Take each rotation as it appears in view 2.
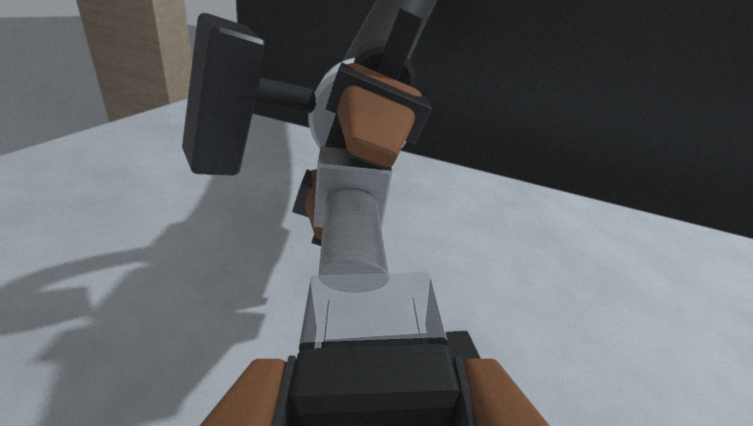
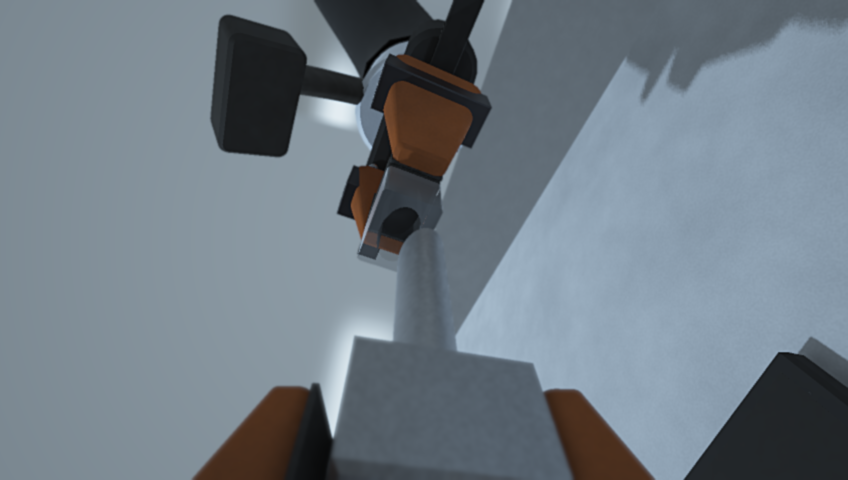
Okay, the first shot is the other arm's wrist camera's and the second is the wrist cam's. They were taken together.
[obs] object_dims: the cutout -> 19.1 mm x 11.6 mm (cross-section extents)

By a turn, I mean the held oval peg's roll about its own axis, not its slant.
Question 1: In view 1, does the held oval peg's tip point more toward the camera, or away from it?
Toward
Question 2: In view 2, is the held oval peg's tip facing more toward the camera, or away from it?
Away
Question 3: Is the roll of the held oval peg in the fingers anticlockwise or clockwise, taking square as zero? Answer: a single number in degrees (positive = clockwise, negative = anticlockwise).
14
